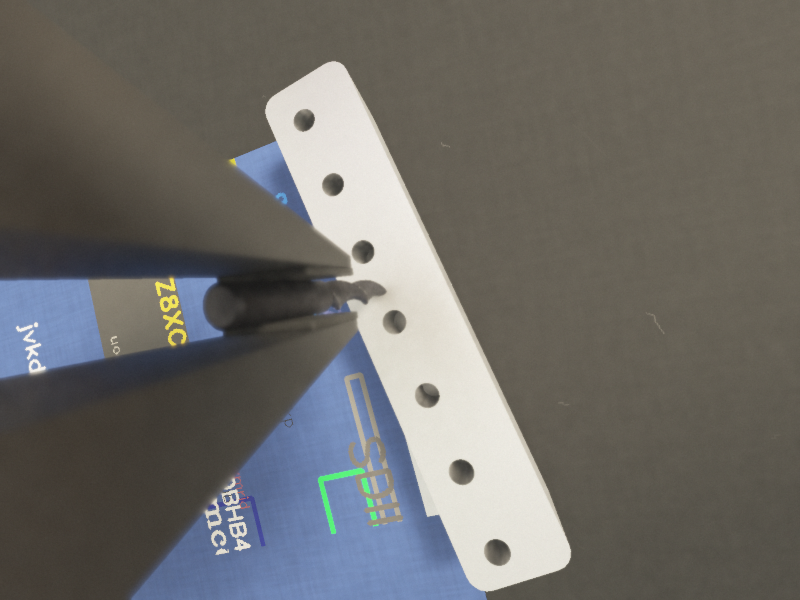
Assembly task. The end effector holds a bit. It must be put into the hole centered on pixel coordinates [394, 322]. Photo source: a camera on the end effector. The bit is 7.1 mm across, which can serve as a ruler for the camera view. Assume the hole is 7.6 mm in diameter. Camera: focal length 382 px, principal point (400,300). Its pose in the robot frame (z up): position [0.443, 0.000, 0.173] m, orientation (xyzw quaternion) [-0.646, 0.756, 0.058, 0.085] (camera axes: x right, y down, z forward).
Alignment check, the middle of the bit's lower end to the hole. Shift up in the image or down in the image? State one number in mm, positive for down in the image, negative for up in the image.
9.4
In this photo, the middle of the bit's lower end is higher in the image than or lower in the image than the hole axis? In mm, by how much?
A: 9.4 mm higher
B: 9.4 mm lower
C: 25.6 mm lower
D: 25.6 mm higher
A
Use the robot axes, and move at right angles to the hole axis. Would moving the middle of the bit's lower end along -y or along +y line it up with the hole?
-y
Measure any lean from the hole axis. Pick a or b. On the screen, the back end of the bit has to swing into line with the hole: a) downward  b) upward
b
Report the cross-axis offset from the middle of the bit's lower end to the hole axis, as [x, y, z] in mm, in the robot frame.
[-10.1, -3.8, 0.0]
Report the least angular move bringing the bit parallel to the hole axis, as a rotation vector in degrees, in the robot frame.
[5, 4, 0]
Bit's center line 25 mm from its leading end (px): (340,294)
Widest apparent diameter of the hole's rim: 25 px
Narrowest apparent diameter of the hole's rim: 24 px
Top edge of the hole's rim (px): (394,309)
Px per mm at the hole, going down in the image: 3.3
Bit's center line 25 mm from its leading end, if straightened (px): (347,286)
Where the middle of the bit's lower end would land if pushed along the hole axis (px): (377,291)
